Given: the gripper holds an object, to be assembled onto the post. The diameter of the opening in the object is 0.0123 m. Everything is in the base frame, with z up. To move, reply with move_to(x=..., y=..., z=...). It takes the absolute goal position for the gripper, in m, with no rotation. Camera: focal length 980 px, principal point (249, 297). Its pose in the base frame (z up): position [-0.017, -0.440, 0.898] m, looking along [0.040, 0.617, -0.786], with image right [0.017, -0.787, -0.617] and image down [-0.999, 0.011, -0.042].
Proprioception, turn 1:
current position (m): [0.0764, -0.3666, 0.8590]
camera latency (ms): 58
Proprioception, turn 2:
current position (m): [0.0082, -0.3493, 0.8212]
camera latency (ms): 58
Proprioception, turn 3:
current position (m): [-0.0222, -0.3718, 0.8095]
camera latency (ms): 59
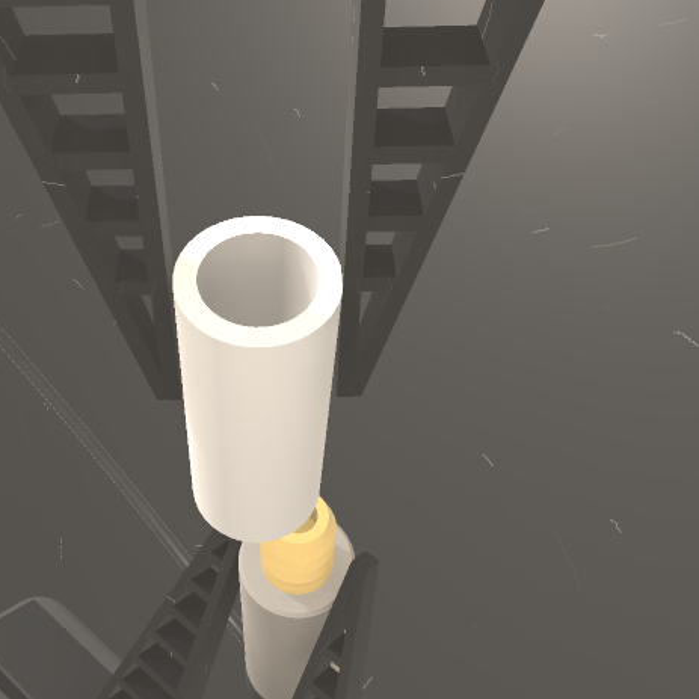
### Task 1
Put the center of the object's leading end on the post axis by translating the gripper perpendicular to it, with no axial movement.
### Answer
move_to(x=-0.0187, y=-0.3749, z=0.8039)

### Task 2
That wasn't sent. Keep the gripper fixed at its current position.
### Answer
move_to(x=-0.0222, y=-0.3718, z=0.8095)
